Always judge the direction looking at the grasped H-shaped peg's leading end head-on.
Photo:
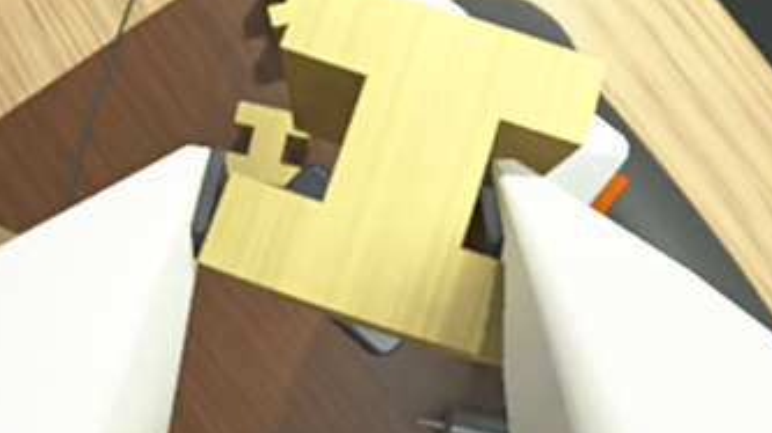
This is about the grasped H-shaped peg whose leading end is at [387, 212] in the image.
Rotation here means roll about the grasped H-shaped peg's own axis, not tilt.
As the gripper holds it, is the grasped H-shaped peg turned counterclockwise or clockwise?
counterclockwise
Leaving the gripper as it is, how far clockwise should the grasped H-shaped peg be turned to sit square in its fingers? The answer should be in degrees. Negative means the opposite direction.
17
